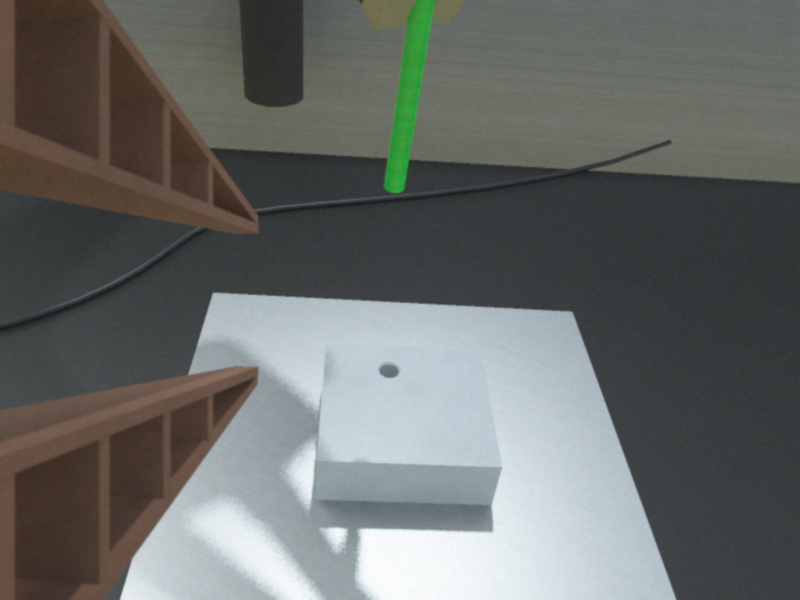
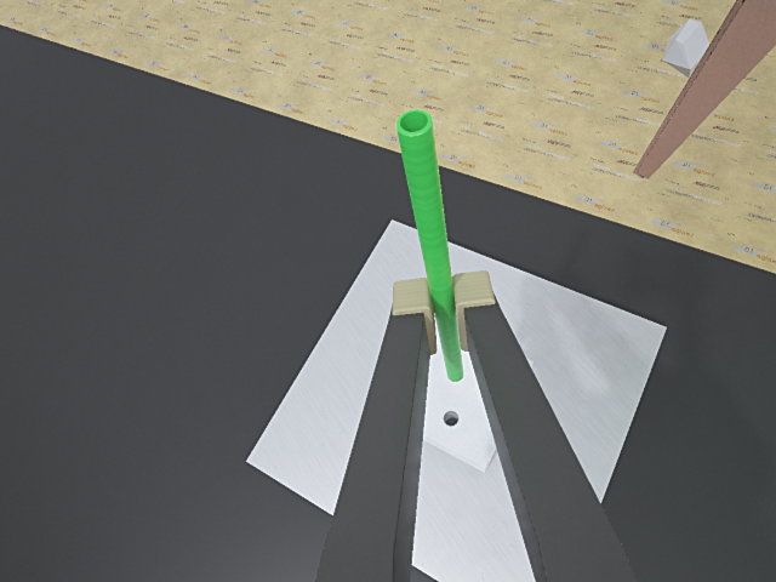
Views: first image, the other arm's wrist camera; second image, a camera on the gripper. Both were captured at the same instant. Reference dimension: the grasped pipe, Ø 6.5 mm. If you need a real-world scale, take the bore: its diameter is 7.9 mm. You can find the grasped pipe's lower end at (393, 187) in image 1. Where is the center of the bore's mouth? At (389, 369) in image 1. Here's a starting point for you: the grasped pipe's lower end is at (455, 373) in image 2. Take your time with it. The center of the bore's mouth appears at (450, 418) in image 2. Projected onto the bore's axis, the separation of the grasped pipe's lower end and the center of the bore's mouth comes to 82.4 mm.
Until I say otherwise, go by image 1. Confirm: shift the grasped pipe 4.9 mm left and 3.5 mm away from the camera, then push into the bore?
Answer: Not yet. That move goes the wrong way. Tilt the grasped pipe's top 3° left and 3° away from the camera, pivoting on its tip. Move the grasped pipe 4.9 mm right and 3.5 mm away from the camera. Then guide it straight in.
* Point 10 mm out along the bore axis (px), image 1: (391, 351)
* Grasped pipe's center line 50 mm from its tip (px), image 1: (417, 31)
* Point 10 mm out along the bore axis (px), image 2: (449, 414)
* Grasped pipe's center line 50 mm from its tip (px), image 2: (445, 316)
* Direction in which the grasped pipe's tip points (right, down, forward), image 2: [0.16, 0.49, 0.86]
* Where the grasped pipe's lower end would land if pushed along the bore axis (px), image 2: (462, 417)
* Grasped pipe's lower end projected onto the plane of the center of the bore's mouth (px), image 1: (376, 374)

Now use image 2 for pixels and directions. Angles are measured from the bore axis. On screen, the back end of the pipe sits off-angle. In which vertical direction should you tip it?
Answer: Down

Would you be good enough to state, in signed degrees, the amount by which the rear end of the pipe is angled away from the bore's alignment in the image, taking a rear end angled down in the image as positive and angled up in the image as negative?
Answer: -4°
